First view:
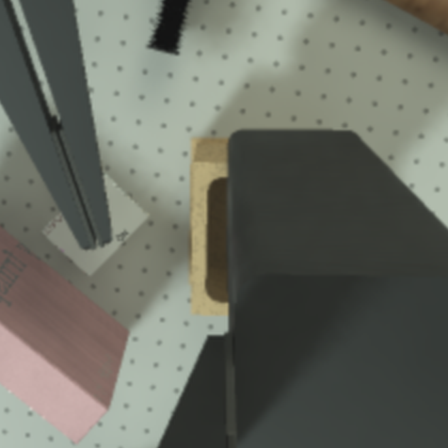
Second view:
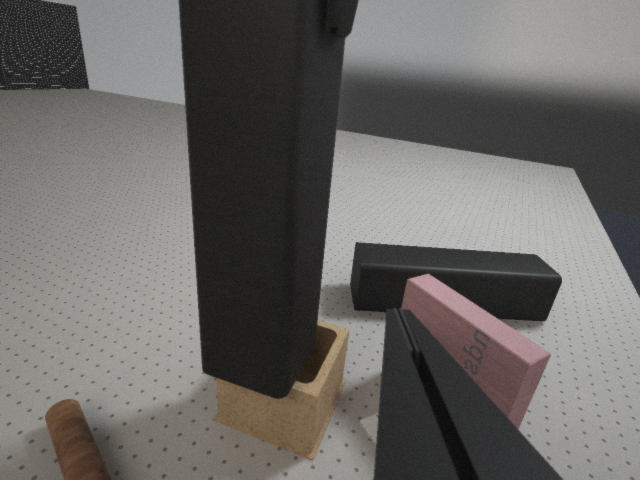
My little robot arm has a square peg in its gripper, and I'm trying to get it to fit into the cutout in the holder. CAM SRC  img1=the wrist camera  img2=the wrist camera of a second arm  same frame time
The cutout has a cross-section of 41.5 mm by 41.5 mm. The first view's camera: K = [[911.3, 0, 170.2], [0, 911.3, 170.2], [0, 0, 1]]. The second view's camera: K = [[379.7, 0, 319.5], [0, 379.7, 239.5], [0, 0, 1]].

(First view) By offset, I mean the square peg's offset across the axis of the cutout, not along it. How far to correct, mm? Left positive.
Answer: 6.2 mm
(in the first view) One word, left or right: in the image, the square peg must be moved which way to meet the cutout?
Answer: left
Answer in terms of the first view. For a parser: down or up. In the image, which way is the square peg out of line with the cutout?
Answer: up
